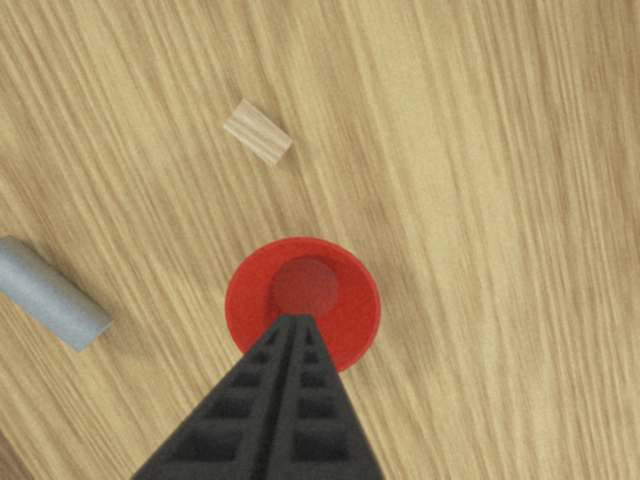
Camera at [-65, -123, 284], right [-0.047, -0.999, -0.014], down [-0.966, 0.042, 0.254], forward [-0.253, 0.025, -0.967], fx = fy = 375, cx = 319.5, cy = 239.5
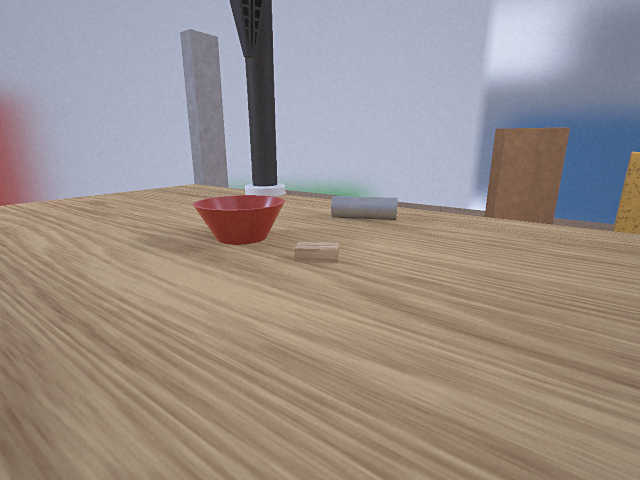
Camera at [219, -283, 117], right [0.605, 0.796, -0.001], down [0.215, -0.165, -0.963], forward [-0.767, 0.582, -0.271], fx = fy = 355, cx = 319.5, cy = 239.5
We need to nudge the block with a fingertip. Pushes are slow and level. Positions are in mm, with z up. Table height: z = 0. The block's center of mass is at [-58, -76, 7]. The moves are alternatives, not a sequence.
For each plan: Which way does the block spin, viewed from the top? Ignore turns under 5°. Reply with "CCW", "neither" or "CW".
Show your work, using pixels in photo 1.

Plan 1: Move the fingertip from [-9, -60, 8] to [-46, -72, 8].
Center of mass: [259, 133]
Path: [229, 60] to [252, 116]
The line of the push goes through the center of mass.
That leaves almost no lever to turn it.
Answer: neither

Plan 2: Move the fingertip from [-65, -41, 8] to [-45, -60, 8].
Center of mass: [259, 133]
Path: [210, 146] to [234, 115]
Looking along the push, its line passes 21 mm left of the center of mass.
Pushing on the left turns it clockwise.
Answer: CW

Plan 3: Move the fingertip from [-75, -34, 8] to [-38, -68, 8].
Center of mass: [259, 133]
Path: [203, 161] to [244, 104]
Looking along the push, its line passes 20 mm left of the center of mass.
Pushing on the left turns it clockwise.
Answer: CW

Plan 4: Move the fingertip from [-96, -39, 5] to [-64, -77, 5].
Center of mass: [259, 133]
Path: [214, 189] to [261, 142]
Looking along the push, its line passes 5 mm right of the center of mass.
Pushing on the right turns it counterclockwise.
Answer: CCW

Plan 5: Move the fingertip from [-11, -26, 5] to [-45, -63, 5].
Center of mass: [259, 133]
Path: [182, 67] to [239, 116]
The line of the push goes through the center of mass.
That leaves almost no lever to turn it.
Answer: neither
